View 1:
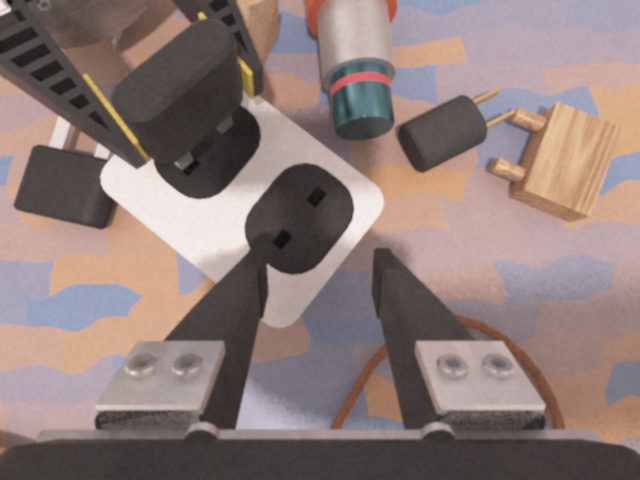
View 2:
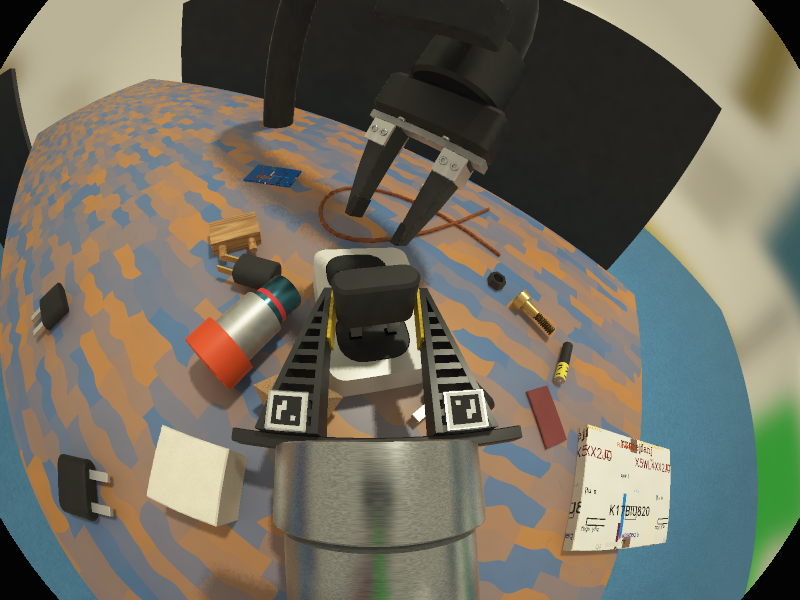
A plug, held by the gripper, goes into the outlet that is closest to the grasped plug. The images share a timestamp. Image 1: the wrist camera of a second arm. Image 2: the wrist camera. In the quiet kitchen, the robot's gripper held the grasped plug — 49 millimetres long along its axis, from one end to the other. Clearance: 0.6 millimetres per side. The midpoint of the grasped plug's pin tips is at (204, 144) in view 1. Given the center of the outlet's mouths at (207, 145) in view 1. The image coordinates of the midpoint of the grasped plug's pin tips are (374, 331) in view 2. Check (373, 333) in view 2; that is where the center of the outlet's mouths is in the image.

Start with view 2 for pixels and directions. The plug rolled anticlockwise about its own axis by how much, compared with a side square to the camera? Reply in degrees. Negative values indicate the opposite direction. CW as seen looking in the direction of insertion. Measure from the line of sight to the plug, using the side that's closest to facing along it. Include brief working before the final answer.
Across its bottom, its midline runs from (350, 334) to (397, 328)
Square to the camera, that would run from (350, 330) to (398, 332)
So it's rolled about 11° anticlockwise
Answer: 11
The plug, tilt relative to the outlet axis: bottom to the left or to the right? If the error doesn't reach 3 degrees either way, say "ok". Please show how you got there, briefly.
Bottom at (374, 331)
30 mm back along its center line: (375, 301)
If it were straight, that would be at (384, 302)
The difference has a component of 8.1 px to the left
At about 1.95 px/mm, that's 8.1 / 1.95 = 4.2 mm
Its rear end leans asin(4.2 / 30) = 8° that way, so its bottom points to the right
Answer: Right
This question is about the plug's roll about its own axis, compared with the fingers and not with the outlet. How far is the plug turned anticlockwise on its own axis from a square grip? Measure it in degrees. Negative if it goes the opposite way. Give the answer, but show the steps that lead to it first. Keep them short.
Across its bottom, its midline runs from (350, 334) to (397, 328)
Square in the fingers, that would run from (350, 331) to (398, 331)
So it's rolled about 10° anticlockwise
Answer: 10
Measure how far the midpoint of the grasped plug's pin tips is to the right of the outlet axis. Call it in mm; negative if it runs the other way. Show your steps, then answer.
Bottom at (374, 331), outlet at (373, 333)
Gap along the axis ≈ 2.1 mm
Pushed straight in, it lands at (373, 333)
Its miss has a component of 0.7 px to the right
Scale that way ≈ 1.66 px/mm
Offset = 0.7 / 1.66 = 0.4 mm
Answer: 0.4
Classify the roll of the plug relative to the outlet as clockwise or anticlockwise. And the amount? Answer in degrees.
Clockwise, 4 degrees
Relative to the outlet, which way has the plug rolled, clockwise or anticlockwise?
Clockwise
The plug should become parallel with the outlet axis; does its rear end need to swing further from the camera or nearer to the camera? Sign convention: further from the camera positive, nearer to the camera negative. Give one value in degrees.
2
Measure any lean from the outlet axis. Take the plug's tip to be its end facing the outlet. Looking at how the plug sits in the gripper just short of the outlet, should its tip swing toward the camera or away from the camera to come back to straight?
Its tip should swing 2° toward the camera.
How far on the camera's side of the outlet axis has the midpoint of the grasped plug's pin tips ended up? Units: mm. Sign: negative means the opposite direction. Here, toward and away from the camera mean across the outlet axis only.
-0.2
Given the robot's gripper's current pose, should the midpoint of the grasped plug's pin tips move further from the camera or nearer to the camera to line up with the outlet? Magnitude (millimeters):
Nearer, 0.2 mm
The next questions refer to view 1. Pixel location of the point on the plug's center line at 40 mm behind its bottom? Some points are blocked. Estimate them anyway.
(181, 84)
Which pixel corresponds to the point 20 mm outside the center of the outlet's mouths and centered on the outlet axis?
(191, 124)
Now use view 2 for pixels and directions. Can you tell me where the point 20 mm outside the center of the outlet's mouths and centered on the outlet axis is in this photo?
(378, 315)
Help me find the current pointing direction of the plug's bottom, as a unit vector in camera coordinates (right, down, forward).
[-0.09, 0.62, 0.78]
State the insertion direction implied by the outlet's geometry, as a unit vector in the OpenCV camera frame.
[-0.23, 0.61, 0.76]
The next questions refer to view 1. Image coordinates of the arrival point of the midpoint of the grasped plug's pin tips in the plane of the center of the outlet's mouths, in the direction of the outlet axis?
(206, 146)
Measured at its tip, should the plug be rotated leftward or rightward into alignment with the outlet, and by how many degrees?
Rightward, 6°
